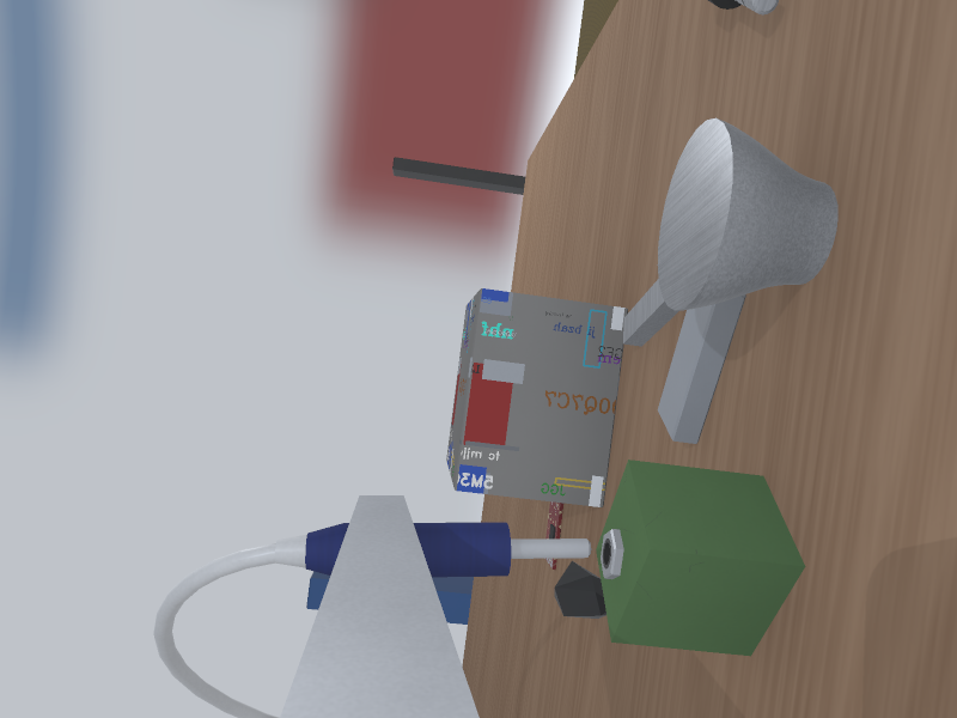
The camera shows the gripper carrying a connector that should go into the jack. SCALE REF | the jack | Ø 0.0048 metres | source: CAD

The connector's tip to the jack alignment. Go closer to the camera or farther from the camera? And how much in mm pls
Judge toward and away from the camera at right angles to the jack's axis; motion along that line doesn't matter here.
Farther, 2.0 mm
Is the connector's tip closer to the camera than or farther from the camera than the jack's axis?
Closer
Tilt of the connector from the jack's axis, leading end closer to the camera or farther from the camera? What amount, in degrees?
Farther, 1.6 degrees
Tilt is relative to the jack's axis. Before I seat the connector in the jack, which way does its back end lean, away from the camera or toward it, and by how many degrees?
Toward the camera, by 1.6 degrees.
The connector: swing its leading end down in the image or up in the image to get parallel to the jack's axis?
Down
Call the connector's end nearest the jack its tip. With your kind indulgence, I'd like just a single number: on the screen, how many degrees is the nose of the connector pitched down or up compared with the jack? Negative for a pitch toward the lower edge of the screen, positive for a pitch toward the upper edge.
+6.4°
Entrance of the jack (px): [606, 553]
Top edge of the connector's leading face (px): [589, 541]
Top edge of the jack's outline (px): [607, 542]
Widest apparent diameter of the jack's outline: 23 px
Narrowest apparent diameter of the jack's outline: 6 px
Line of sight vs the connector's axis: 73.8 degrees
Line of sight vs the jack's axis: 74.0 degrees
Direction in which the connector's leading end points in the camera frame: [0.99, 0.03, 0.13]
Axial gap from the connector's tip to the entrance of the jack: 4.5 mm
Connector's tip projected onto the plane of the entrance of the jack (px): [609, 550]
